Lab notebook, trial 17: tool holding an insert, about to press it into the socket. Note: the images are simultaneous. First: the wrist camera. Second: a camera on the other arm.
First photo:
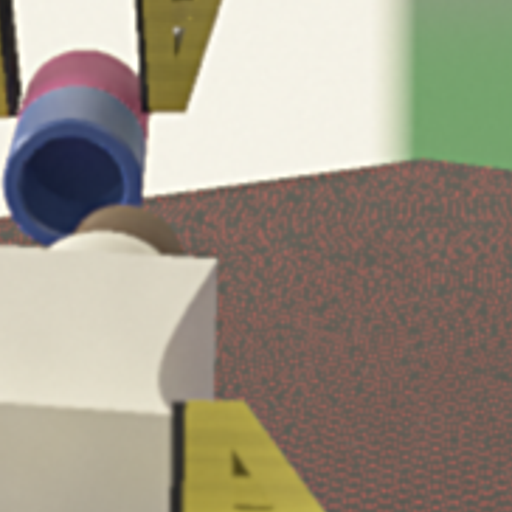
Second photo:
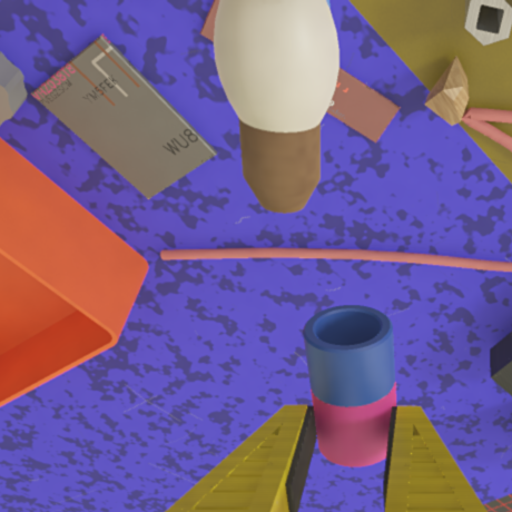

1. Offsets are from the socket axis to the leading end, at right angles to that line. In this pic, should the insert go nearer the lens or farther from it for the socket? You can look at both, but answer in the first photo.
Farther

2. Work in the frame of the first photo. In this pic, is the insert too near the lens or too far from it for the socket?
Too near

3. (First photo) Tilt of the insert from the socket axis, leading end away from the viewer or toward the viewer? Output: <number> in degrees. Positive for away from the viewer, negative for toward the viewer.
2

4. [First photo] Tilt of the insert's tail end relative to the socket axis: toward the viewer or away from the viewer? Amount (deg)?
toward, 2°

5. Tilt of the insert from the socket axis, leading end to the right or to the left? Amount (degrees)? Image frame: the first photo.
right, 7°

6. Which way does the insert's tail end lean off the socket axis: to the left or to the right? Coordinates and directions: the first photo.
left
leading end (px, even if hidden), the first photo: (133, 245)
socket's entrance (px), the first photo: (72, 188)
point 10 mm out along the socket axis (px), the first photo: (65, 226)
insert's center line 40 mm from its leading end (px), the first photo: (47, 445)
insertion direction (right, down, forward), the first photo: [-0.01, -0.46, 0.89]
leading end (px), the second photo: (282, 203)
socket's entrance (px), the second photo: (347, 326)
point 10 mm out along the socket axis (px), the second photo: (342, 269)
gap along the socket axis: 21.3 mm
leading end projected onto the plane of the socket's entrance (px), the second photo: (301, 334)
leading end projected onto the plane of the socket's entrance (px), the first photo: (141, 161)
